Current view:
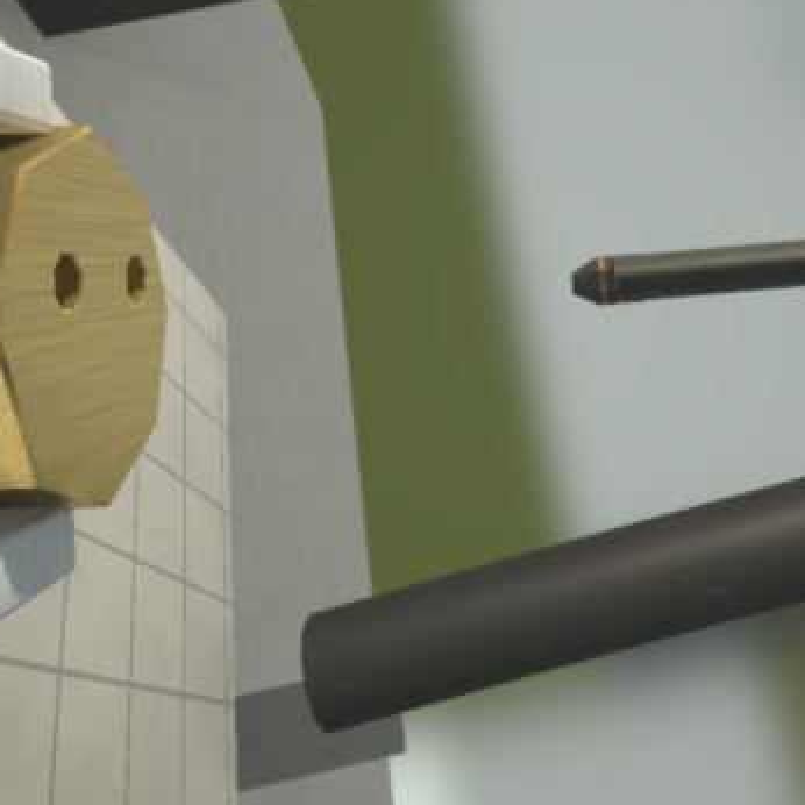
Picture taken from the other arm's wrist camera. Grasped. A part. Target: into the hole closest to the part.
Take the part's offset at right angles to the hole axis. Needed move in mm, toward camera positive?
-2.4 mm
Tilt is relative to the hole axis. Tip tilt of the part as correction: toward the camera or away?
As correction, the tip should be tilted 9° toward the camera.
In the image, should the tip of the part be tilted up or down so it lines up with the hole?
up
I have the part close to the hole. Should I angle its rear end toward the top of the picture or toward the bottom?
Bottom
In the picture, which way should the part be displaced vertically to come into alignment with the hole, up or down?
Up
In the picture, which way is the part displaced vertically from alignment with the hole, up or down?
Down
